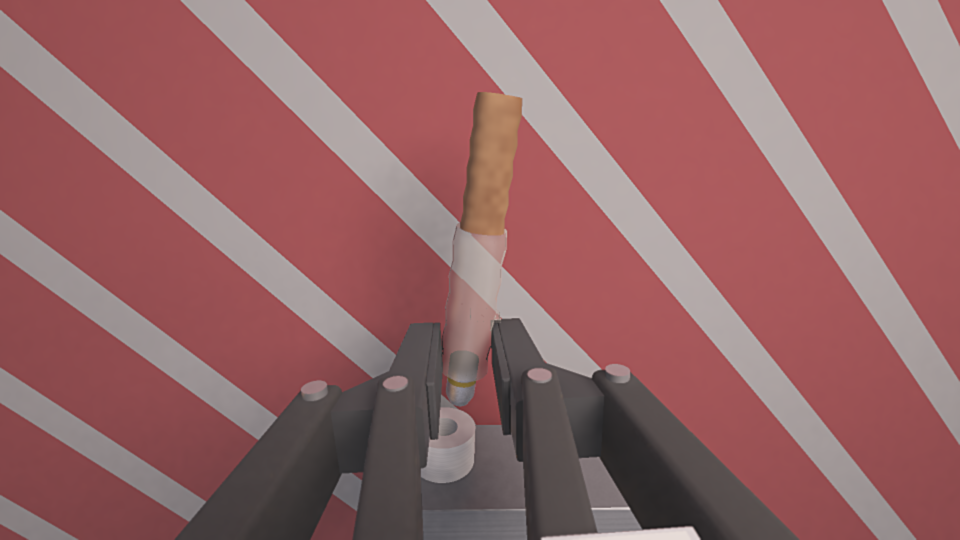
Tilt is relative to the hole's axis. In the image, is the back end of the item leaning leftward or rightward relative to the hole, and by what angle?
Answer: Rightward, 5°

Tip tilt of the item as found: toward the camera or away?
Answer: As found, the tip is tilted 2° away from the camera.

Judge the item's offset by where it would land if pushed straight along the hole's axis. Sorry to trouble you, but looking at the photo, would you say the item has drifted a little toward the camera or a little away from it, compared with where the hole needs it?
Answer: toward

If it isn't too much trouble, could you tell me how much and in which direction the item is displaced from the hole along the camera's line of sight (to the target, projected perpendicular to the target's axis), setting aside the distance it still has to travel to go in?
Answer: 2.7 mm toward the camera

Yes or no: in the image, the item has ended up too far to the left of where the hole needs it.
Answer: No

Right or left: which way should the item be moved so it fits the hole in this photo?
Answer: left

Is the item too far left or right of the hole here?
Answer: right
